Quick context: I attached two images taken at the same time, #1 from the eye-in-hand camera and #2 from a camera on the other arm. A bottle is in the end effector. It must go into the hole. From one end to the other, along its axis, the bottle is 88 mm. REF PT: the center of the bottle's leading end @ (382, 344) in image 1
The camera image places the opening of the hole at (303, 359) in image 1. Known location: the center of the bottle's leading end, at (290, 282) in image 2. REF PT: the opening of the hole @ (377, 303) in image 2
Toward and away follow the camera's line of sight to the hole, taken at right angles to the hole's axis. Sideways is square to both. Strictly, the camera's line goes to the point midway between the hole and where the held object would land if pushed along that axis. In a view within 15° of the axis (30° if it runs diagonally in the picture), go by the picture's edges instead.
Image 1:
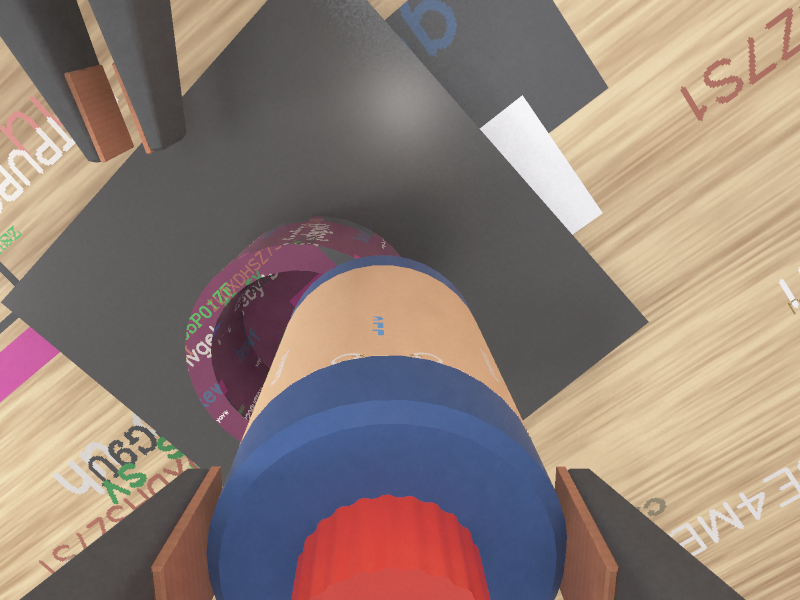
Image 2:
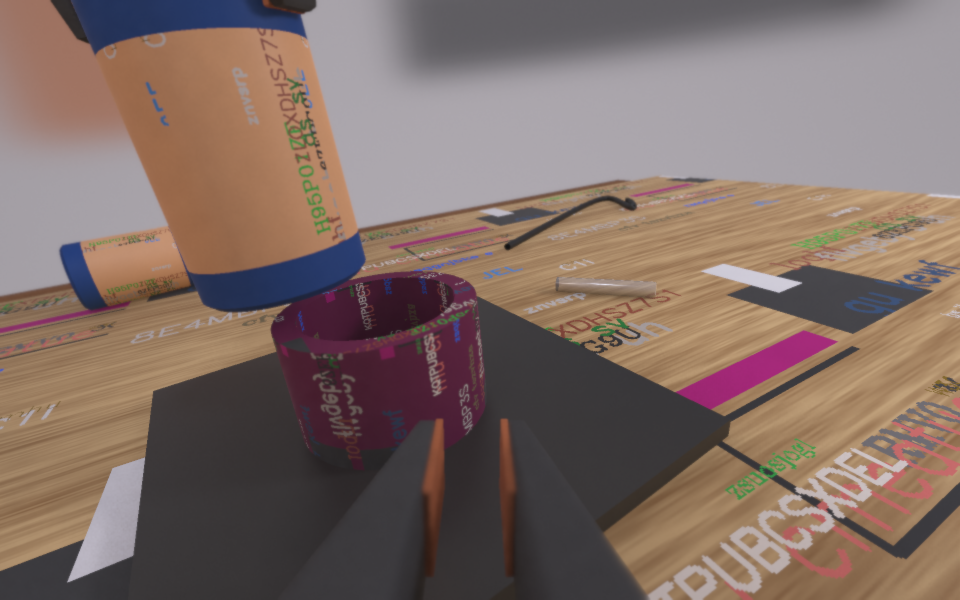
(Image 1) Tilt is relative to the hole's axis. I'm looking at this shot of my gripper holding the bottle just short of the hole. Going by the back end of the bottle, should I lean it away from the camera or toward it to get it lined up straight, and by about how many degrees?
Away from the camera, 2°
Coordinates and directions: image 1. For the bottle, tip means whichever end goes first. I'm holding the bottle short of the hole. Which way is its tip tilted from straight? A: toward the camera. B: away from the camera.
B
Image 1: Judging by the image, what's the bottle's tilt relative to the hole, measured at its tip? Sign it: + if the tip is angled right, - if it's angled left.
-3°
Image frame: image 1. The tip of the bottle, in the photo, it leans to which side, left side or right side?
left
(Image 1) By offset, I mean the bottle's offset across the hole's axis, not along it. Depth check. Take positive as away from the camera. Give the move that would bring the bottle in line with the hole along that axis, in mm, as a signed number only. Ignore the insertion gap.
+14.9
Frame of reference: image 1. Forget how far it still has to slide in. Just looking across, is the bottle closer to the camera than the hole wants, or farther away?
closer
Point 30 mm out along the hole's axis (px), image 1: (280, 415)
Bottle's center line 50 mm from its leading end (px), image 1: (385, 457)
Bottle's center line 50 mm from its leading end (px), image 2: (228, 101)
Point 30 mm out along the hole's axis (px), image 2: (358, 210)
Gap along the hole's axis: 11.5 mm
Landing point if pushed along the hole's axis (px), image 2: (300, 316)
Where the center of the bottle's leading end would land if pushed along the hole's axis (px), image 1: (384, 328)
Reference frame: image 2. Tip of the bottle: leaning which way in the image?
Right
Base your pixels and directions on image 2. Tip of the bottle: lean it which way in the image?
Left
